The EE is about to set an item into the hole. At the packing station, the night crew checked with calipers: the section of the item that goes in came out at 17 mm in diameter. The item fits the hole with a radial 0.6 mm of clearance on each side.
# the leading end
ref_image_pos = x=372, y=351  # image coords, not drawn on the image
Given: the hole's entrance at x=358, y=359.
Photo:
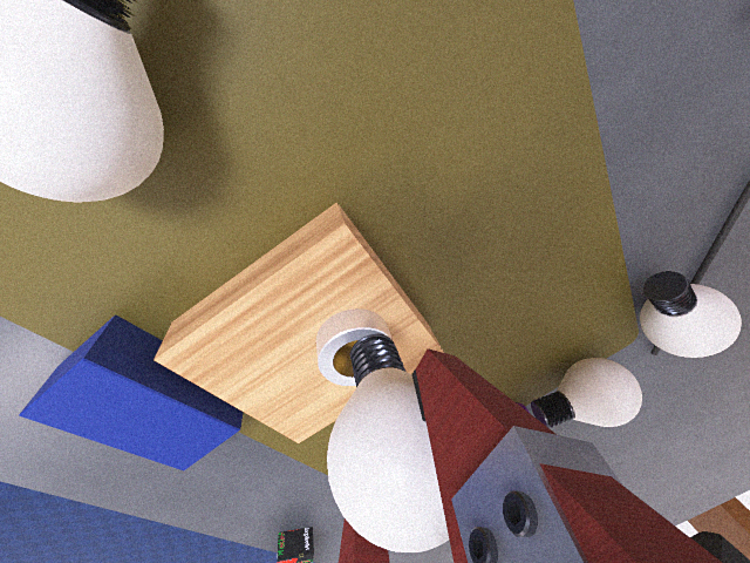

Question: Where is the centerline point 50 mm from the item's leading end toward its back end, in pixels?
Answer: x=416, y=498

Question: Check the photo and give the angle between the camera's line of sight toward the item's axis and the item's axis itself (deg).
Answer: 44 degrees

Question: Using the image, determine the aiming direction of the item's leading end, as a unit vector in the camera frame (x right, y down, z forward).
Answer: [-0.22, -0.52, 0.83]

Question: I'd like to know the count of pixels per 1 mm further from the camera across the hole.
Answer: 2.0

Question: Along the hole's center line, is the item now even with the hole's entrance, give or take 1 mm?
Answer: Yes

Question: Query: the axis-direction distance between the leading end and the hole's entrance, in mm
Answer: 0.3 mm

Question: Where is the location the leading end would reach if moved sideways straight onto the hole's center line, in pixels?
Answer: x=358, y=359

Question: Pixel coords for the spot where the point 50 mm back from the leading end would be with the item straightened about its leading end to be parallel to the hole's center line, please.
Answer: x=417, y=499

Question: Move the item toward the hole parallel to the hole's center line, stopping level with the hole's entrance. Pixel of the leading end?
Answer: x=372, y=350

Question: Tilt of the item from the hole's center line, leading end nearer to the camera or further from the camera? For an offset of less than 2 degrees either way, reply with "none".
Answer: none

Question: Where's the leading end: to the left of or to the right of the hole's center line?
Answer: Right

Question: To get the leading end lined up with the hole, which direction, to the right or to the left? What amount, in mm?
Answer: Left, 5.8 mm

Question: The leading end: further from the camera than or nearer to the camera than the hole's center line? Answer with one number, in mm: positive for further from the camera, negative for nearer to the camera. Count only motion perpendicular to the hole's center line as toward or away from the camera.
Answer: -2.2
